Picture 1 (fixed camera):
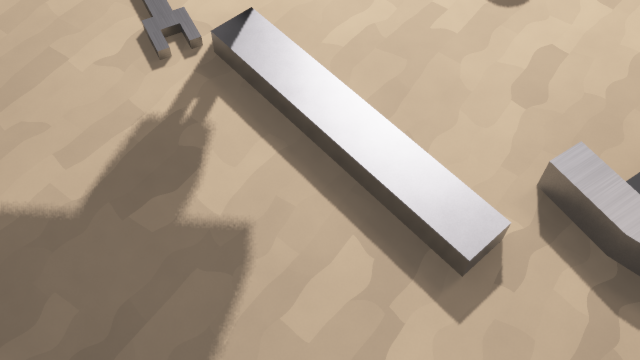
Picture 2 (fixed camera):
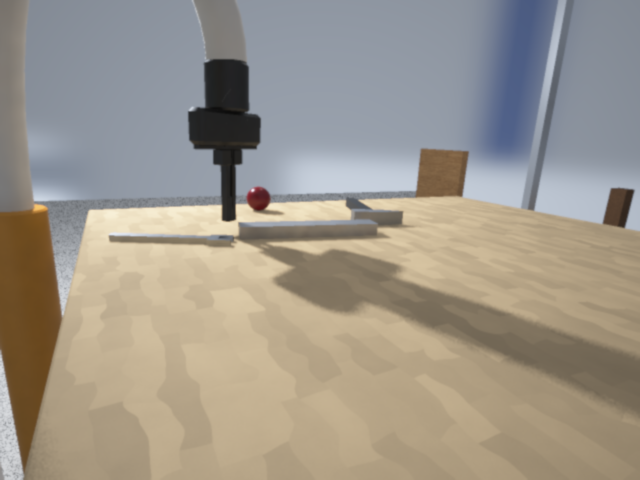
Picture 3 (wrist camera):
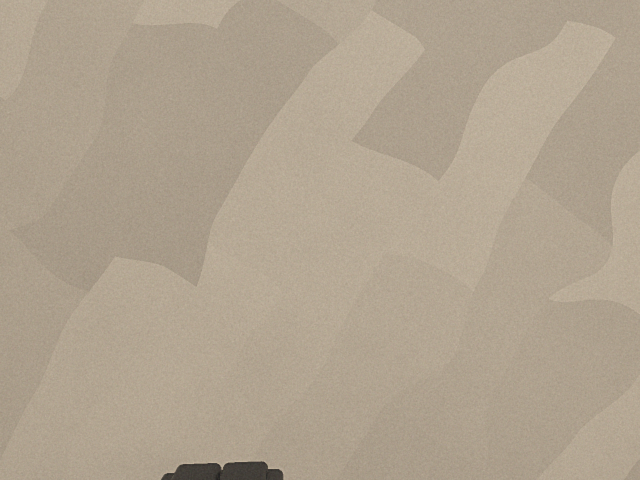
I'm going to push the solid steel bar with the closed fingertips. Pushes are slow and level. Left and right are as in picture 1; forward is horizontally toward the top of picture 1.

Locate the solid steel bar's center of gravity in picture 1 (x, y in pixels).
(345, 127)
